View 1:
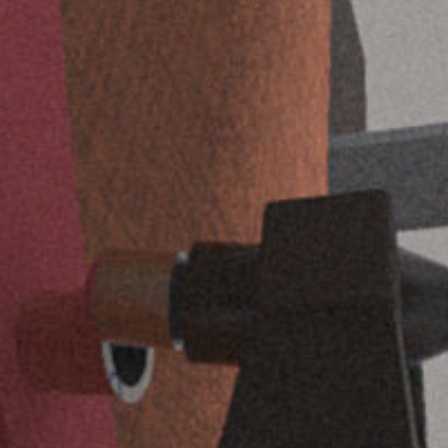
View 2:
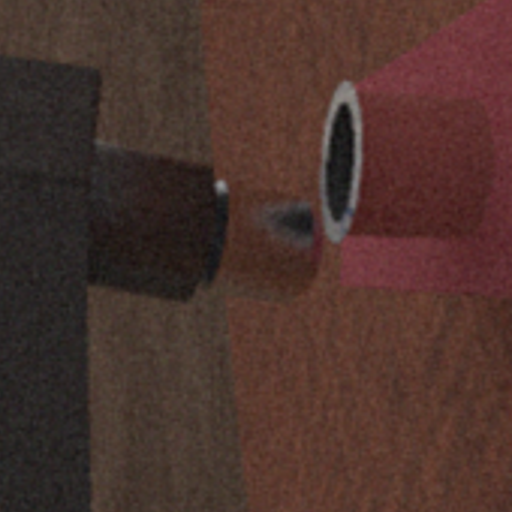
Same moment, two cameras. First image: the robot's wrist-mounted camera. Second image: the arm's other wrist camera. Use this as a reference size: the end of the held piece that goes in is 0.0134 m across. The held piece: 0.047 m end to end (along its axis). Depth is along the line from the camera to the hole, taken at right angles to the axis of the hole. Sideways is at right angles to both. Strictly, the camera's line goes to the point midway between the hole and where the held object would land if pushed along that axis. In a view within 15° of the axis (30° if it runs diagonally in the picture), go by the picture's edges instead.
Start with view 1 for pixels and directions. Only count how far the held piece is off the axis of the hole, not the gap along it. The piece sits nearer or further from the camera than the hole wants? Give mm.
Nearer, 12.4 mm.
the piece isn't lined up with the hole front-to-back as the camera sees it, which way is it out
forward, toward the camera
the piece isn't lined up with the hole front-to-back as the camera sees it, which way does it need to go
back, away from the camera
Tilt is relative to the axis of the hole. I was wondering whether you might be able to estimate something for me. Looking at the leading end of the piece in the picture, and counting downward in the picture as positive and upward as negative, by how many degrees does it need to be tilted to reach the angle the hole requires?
+6°
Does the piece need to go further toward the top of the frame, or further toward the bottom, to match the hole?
Further toward the bottom
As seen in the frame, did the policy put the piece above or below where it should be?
Above
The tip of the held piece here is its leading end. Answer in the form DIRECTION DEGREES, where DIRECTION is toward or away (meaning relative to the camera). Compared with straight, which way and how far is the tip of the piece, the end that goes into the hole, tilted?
toward 7
